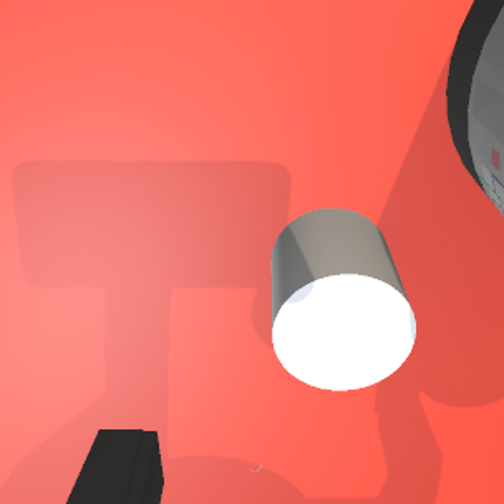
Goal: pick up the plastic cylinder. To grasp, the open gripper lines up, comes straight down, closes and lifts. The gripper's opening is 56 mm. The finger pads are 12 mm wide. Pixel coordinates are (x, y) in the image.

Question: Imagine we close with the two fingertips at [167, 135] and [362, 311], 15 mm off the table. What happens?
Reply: A finger hits the plastic cylinder on the way in.
